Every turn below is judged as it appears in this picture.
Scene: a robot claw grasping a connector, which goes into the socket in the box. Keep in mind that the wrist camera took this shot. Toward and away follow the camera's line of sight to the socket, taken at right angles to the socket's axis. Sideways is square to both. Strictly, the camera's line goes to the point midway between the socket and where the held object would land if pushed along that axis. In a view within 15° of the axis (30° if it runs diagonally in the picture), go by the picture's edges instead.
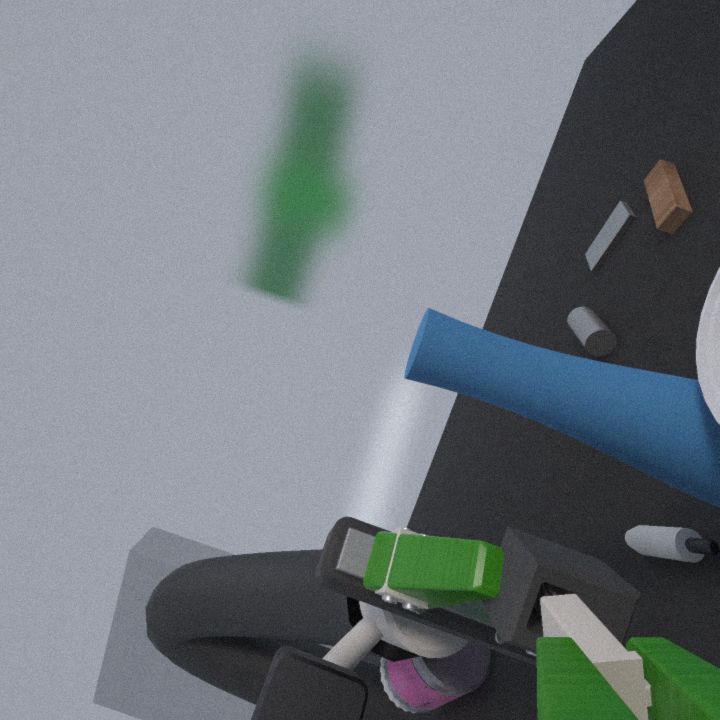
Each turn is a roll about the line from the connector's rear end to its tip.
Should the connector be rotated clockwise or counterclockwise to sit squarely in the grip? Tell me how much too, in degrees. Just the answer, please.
clockwise, 5.0°
